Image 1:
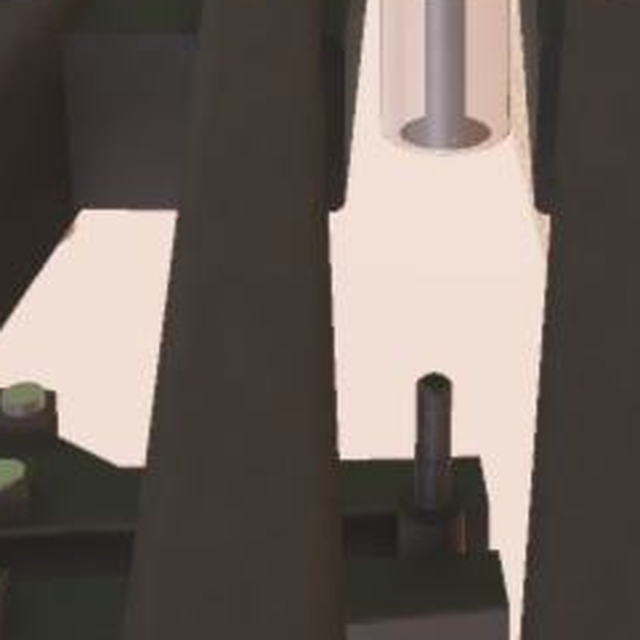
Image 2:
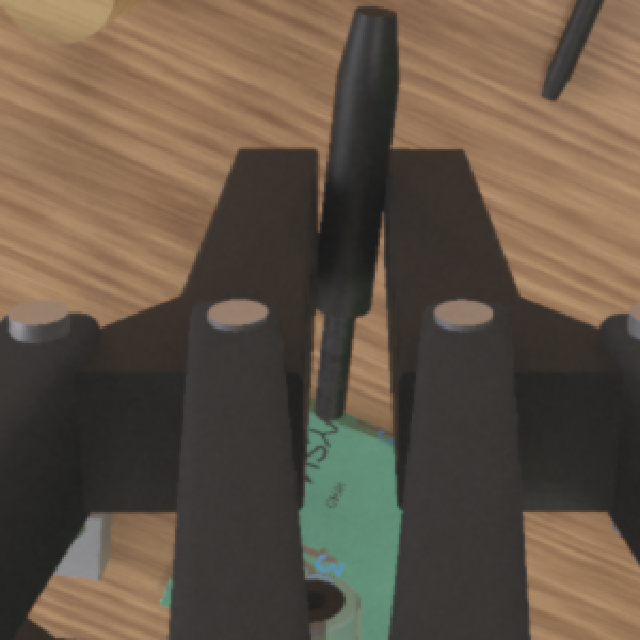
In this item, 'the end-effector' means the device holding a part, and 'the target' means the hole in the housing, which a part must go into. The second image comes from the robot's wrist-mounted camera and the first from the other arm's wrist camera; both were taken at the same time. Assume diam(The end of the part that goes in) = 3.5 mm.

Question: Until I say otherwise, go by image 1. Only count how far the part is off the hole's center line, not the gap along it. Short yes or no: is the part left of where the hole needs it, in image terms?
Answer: Yes
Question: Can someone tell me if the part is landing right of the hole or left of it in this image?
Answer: It's landing left of it.
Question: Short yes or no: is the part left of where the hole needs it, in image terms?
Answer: Yes
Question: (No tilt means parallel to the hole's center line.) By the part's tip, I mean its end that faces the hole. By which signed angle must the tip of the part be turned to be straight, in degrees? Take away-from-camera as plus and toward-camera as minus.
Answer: +6°
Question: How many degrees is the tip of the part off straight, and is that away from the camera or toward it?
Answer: 6°, toward the camera
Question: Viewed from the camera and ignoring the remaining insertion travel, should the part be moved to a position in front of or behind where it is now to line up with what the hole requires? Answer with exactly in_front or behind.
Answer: in_front
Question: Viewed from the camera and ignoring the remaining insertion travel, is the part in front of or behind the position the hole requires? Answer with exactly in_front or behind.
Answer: behind
